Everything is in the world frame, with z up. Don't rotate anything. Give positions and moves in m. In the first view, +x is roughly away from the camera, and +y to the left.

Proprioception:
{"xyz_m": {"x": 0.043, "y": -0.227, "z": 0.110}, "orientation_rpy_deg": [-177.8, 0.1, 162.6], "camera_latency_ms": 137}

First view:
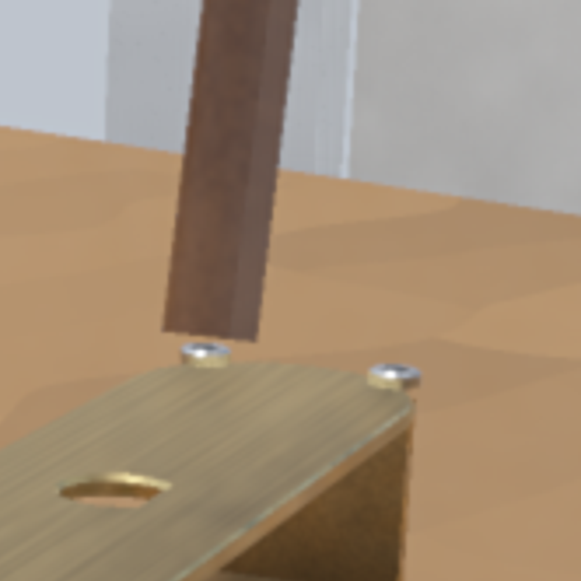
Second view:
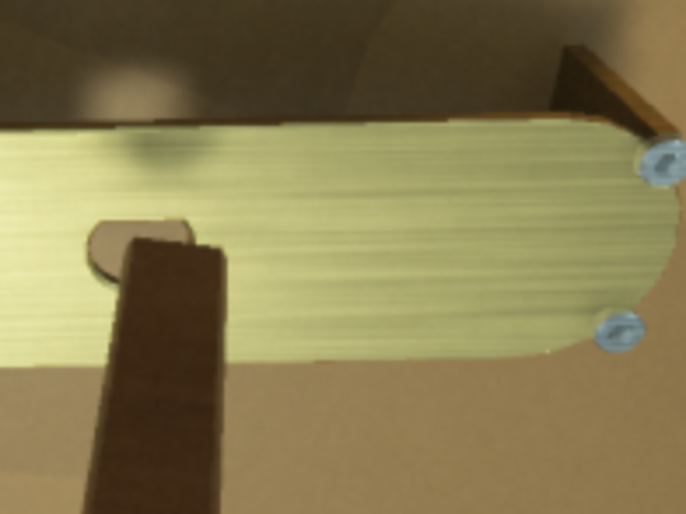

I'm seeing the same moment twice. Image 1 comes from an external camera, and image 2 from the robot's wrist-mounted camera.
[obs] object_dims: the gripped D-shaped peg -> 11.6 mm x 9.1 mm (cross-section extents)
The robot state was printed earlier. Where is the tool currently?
{"x": 0.043, "y": -0.227, "z": 0.110}
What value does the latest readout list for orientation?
[-177.8, 0.1, 162.6]
